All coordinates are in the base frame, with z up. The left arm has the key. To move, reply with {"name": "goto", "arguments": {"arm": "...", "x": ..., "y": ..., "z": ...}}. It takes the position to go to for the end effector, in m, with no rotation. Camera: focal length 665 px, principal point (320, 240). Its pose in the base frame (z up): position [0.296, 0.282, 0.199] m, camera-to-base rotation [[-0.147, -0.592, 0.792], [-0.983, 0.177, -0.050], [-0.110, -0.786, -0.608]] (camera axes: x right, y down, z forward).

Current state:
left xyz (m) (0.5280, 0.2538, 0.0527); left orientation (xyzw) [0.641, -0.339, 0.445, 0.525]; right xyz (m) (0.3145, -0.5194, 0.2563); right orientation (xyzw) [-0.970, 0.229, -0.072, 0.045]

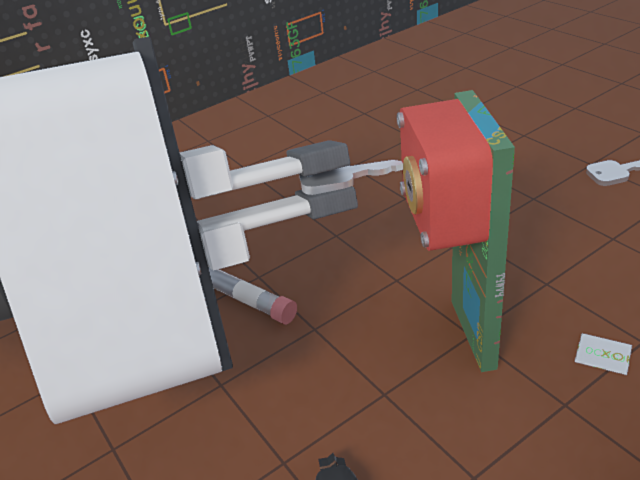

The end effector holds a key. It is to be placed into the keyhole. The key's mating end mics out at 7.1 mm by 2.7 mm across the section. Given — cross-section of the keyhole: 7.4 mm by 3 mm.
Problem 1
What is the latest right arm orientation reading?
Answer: [-0.970, 0.229, -0.072, 0.045]
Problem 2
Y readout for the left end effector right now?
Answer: 0.2538 m
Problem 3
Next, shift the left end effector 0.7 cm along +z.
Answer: {"name": "goto", "arguments": {"arm": "left", "x": 0.5280, "y": 0.2538, "z": 0.0597}}
